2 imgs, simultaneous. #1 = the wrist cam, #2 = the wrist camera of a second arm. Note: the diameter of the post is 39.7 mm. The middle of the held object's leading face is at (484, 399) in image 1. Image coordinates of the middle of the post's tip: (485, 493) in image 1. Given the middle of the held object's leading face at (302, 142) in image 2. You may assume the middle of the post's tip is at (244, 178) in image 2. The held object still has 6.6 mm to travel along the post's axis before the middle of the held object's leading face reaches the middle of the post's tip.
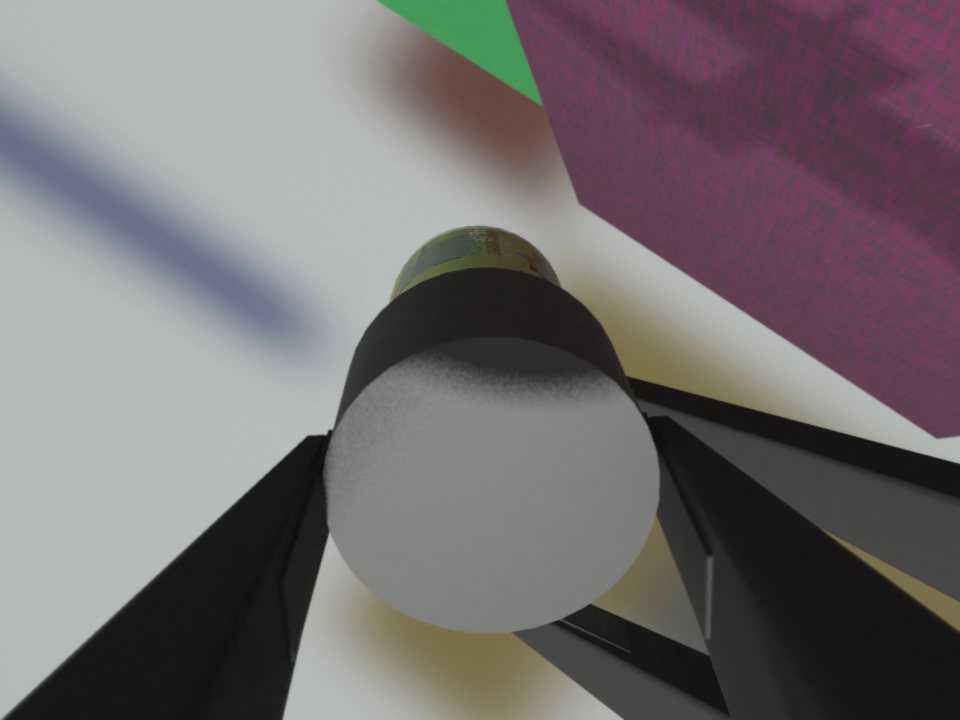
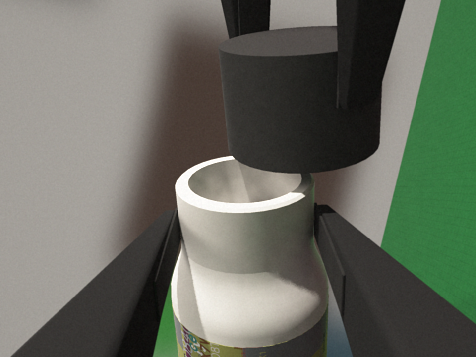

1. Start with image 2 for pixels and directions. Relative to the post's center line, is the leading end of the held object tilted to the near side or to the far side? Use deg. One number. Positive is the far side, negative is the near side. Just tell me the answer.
2

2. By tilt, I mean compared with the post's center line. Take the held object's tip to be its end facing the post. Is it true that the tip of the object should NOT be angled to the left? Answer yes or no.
no

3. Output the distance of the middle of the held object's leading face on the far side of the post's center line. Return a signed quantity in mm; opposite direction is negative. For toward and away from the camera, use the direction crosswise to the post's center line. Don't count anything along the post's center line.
10.5

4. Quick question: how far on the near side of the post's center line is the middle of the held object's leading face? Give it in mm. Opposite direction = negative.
-10.5
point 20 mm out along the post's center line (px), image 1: (487, 552)
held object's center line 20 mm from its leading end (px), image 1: (489, 458)
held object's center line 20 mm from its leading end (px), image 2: (300, 76)
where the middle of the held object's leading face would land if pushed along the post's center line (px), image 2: (302, 163)
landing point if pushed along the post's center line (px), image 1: (483, 385)
